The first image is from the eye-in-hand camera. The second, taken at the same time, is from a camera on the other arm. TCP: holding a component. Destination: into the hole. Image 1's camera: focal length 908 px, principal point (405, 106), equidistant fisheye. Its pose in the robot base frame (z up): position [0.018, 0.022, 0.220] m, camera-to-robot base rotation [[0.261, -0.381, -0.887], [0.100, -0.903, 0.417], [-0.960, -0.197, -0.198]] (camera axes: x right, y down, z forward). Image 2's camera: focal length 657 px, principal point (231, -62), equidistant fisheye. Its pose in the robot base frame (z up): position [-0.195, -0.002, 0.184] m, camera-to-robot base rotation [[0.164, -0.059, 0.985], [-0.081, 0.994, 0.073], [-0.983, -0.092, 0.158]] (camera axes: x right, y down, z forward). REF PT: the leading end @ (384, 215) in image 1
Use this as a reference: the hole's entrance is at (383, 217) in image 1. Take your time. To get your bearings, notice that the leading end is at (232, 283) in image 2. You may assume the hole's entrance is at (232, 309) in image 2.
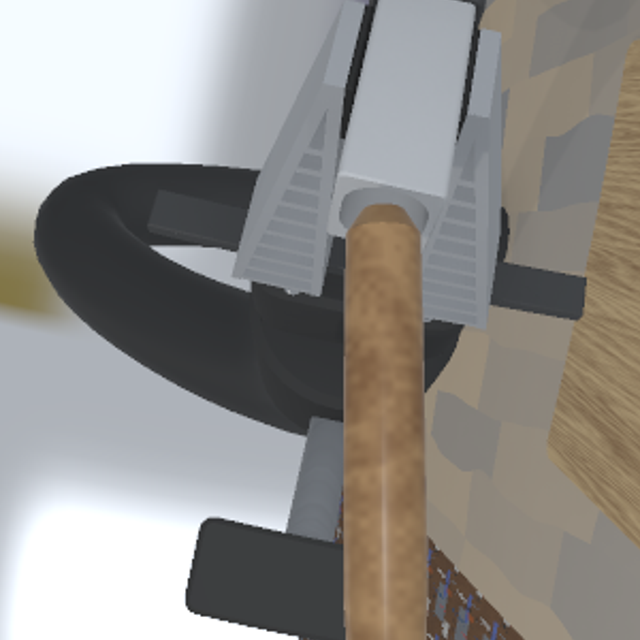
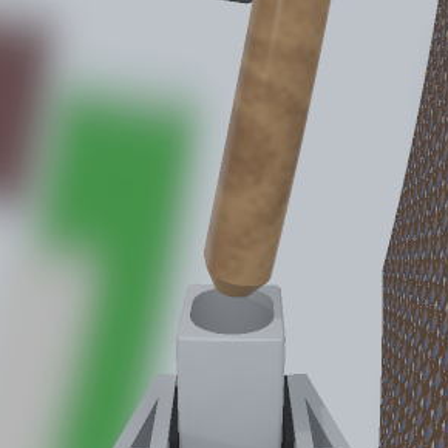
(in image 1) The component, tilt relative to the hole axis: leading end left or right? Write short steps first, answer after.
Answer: Leading end at (384, 215)
50 mm back along its center line: (386, 576)
If it were straight, that would be at (315, 567)
The difference has a component of 72.1 px right
At about 8.09 px/mm, that's 72.1 / 8.09 = 8.9 mm
Its tail end leans asin(8.9 / 50) = 10° that way, so its leading end points left
=> left

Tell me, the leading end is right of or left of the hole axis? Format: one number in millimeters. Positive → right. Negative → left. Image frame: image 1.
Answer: 0.1

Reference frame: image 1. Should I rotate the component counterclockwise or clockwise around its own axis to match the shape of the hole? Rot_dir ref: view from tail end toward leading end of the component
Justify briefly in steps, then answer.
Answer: Across its leading end, its midline runs from (361, 216) to (406, 215)
Matched to the hole, that would run from (362, 214) to (405, 217)
So it's rolled about 10° counterclockwise
=> clockwise

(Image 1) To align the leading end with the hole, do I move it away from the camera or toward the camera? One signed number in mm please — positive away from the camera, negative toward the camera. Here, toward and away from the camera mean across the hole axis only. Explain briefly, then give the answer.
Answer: Image 1: leading end at (384, 215), hole at (383, 217)
Image 2: leading end at (232, 283), hole at (232, 309)
Let g be the gap along the axis, d the offset away from image 1's camera, and s the offset to the right in image 1
s ≈ 0.1 mm
In image 1 it looks -0.2 mm out along the axis: 0.89 g + 0.46 d = -0.2
In image 2 it looks 4.3 mm out along the axis: 0.89 g - 0.45 d + 0.01 s = 4.3
Solving: g = 2.3 mm, d = -4.9 mm
=> 4.9

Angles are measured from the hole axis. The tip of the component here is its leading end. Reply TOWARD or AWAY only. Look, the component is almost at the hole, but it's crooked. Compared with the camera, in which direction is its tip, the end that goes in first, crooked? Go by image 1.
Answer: TOWARD
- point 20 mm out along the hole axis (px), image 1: (358, 342)
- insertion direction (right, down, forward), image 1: [0.16, -0.81, 0.57]
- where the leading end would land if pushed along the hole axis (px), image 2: (232, 296)
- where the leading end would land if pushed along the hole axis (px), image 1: (386, 201)

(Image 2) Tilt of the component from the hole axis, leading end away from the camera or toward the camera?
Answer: away

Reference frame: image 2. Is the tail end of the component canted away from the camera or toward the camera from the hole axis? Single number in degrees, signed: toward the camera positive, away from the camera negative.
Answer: 5
